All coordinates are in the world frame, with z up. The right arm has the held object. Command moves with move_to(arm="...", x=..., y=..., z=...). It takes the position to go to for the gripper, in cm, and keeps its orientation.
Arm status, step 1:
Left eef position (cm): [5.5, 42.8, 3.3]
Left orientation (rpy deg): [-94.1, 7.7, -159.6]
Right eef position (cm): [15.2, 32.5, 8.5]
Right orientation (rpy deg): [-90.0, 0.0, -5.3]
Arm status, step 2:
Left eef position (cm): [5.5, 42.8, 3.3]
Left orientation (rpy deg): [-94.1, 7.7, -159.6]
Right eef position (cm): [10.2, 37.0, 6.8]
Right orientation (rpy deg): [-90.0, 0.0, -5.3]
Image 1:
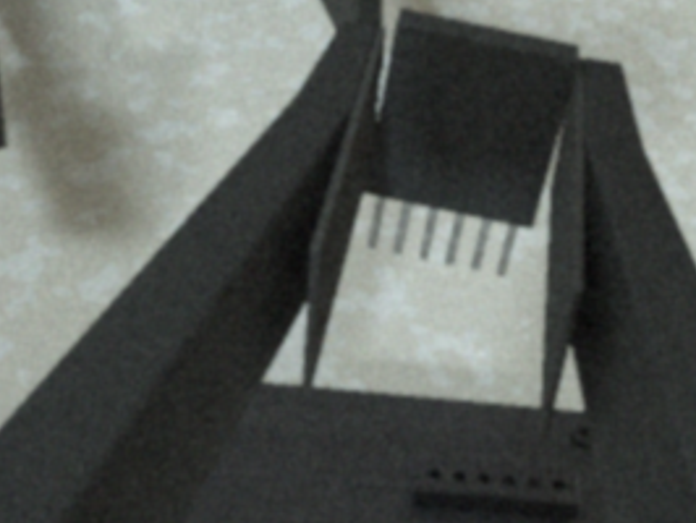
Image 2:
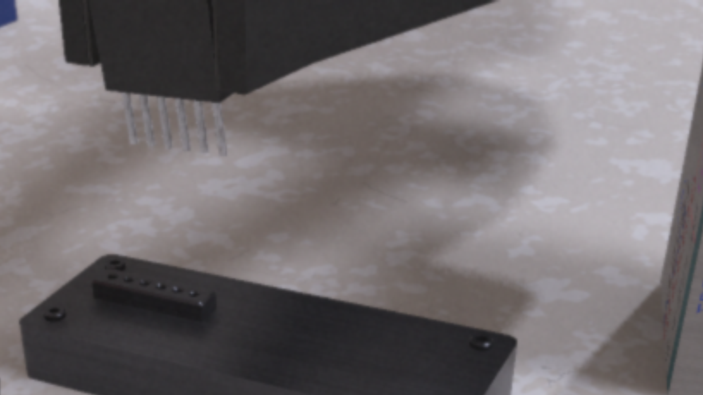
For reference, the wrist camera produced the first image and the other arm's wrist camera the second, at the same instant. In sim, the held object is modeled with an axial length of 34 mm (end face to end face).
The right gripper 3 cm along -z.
move_to(arm="right", x=10.2, y=37.0, z=3.8)
